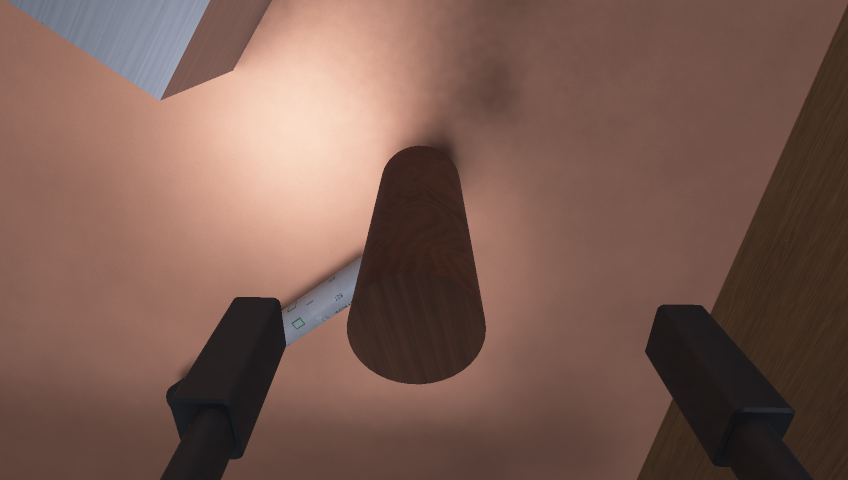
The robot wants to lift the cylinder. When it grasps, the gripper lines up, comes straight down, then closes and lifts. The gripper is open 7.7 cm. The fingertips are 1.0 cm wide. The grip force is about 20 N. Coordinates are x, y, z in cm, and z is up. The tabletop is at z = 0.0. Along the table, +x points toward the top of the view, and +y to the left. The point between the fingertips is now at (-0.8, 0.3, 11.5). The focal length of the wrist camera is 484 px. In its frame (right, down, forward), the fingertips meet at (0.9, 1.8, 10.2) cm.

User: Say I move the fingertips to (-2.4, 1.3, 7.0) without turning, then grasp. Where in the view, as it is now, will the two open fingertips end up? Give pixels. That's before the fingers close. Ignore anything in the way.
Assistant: (296, 276) and (546, 280)

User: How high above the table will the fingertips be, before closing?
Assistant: 7.0 cm

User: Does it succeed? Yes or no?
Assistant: Yes

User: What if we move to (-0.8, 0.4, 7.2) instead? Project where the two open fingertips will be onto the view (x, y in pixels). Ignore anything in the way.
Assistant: (319, 232) and (585, 236)

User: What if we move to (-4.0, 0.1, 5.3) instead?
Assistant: (348, 288) and (564, 292)

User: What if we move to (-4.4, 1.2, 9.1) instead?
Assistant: (291, 375) and (557, 379)
